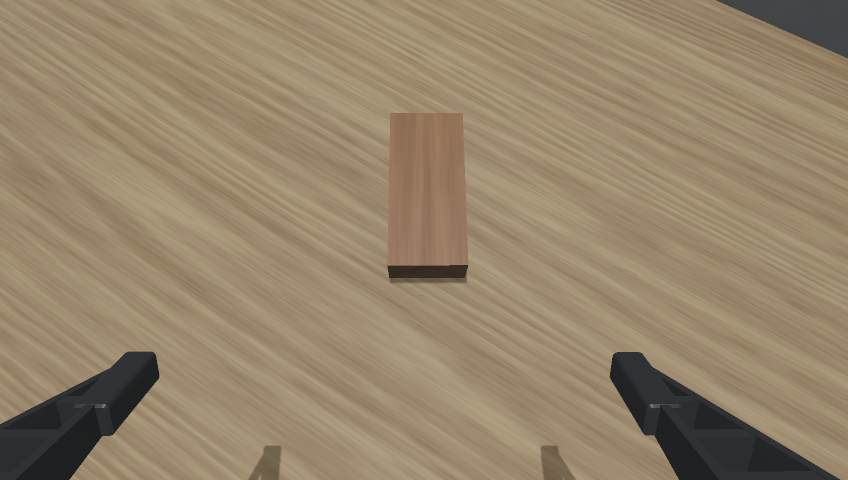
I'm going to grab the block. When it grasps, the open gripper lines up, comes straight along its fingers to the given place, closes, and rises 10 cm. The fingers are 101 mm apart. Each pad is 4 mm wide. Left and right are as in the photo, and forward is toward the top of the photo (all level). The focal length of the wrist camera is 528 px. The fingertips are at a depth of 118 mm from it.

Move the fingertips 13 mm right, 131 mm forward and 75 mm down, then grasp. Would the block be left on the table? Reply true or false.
true

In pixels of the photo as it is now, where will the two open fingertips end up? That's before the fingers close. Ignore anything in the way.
(319, 87) and (545, 89)

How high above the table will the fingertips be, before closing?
41 mm

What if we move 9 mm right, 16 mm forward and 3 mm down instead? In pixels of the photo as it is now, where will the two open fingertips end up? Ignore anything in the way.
(213, 297) and (633, 298)

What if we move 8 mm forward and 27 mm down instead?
(208, 347) and (573, 348)
